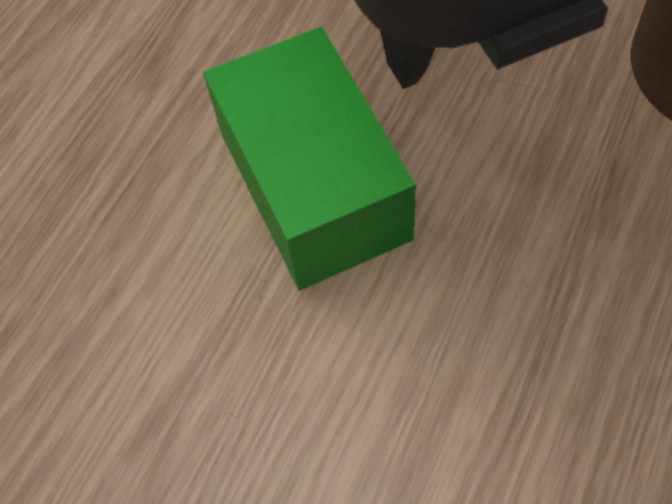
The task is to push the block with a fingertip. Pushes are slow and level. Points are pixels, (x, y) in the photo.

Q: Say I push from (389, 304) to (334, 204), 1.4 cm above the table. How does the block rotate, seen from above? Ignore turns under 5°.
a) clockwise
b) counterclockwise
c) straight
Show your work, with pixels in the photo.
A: In the photo, it goes mostly up.
The center of mass is at (310, 157).
The push's line passes through the center of mass.
Pushing up, through the center of mass, slides it with almost no turn.
Answer: c
